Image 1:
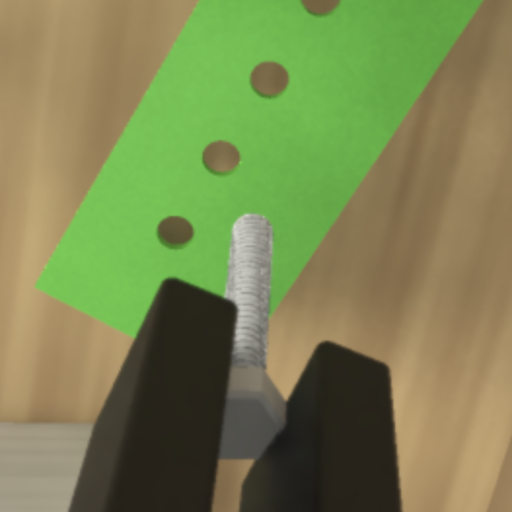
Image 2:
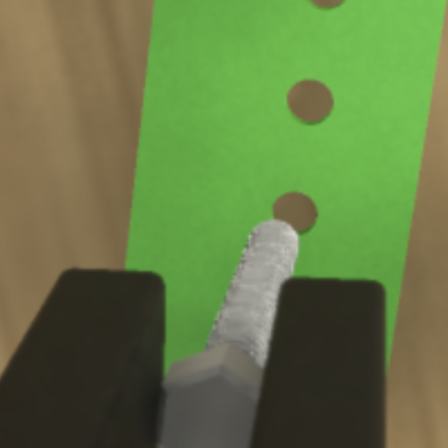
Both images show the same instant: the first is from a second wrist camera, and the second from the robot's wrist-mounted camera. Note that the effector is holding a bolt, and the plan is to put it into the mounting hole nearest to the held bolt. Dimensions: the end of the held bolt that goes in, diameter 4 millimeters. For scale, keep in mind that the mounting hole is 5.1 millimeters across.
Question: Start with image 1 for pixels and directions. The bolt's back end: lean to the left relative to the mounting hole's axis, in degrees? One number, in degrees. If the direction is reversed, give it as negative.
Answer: -1
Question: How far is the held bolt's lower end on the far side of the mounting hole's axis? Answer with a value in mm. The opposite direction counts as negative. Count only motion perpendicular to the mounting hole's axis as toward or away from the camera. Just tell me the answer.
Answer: 0.6
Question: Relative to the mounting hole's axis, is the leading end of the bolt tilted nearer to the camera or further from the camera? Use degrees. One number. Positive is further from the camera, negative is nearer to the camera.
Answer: -2
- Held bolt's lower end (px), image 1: x=252, y=230
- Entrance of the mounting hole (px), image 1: x=269, y=80
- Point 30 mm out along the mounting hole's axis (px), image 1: x=257, y=169
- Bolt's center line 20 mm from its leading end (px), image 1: x=243, y=343
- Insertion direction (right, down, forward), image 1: [0.00, -0.41, 0.91]
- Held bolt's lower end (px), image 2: x=273, y=243
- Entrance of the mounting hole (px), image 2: x=309, y=102
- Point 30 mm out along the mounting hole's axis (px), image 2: x=291, y=191
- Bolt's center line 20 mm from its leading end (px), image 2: x=239, y=345
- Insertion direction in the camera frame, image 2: [0.00, -0.23, 0.97]
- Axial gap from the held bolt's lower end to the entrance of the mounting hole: 43.8 mm
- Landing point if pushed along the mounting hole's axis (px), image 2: x=305, y=97
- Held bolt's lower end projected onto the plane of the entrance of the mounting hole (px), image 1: x=271, y=84
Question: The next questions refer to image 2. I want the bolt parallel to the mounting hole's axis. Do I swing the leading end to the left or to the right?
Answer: Left
